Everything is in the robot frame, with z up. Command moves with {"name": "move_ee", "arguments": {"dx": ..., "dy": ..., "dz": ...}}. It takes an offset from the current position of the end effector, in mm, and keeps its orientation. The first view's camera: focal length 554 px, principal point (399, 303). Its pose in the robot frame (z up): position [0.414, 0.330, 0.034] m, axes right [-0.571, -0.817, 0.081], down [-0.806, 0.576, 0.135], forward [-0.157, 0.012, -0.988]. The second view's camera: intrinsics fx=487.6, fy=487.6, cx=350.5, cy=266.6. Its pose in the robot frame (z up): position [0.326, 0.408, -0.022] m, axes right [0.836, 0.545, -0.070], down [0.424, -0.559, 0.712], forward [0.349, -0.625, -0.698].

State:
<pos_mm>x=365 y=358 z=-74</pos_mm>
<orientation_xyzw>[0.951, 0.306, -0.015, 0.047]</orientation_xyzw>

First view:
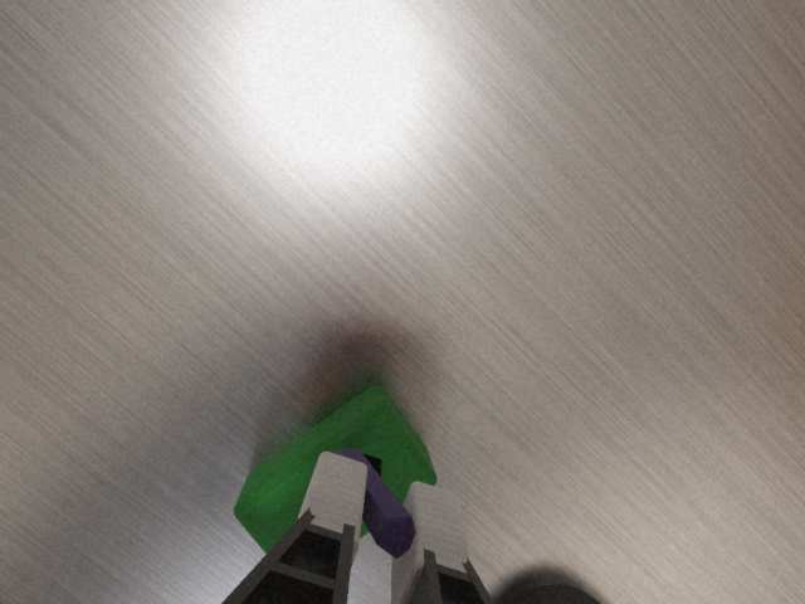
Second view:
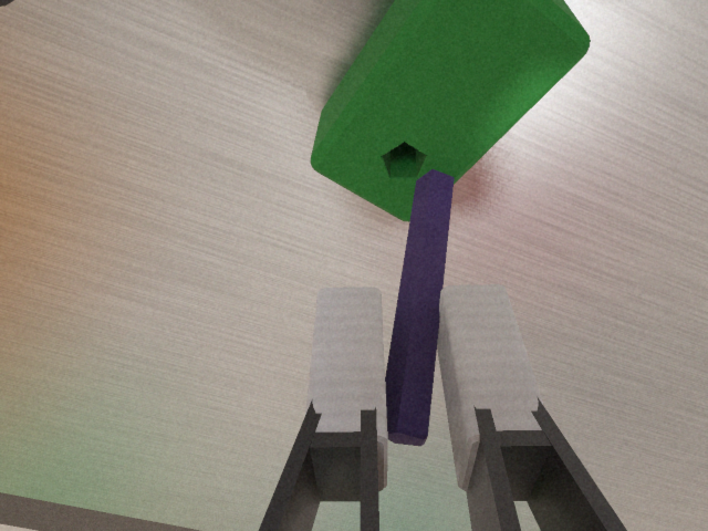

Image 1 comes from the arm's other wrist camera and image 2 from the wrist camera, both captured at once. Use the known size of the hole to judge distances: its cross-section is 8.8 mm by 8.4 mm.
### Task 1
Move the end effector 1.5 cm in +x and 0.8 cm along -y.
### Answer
{"name": "move_ee", "arguments": {"dx": 15, "dy": -8, "dz": 0}}
